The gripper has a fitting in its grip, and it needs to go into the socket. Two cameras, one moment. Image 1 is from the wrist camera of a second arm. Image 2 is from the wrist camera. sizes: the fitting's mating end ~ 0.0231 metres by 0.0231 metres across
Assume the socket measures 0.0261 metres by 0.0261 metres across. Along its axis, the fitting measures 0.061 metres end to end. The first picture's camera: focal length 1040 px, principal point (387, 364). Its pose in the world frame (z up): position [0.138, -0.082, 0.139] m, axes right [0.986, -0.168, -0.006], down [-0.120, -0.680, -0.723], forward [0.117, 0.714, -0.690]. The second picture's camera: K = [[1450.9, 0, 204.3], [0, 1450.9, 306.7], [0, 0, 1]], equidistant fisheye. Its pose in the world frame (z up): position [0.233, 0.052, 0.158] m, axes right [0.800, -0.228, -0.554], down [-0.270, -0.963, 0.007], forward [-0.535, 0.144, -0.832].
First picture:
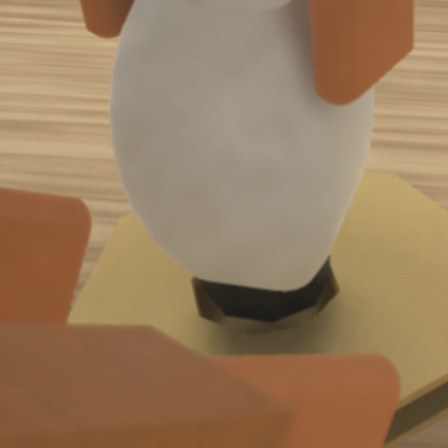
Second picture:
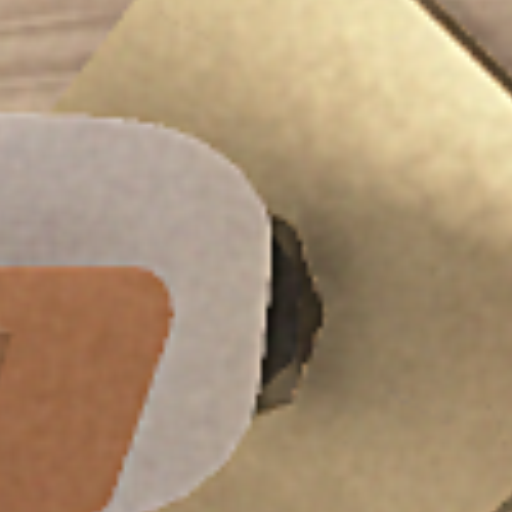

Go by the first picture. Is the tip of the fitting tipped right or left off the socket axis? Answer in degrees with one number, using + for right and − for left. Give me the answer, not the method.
0
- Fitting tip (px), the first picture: (266, 282)
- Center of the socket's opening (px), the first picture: (265, 285)
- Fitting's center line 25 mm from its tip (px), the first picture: (254, 173)
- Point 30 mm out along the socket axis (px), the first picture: (249, 150)
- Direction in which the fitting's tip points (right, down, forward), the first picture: [0.01, 0.72, 0.69]
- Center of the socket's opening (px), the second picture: (220, 311)
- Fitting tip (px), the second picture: (221, 306)
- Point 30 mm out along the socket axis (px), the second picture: (62, 314)
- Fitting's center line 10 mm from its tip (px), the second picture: (173, 307)
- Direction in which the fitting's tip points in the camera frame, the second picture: [0.55, -0.01, 0.83]
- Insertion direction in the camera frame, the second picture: [0.55, -0.01, 0.83]
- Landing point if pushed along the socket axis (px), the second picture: (221, 306)
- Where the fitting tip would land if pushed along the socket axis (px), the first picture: (266, 283)
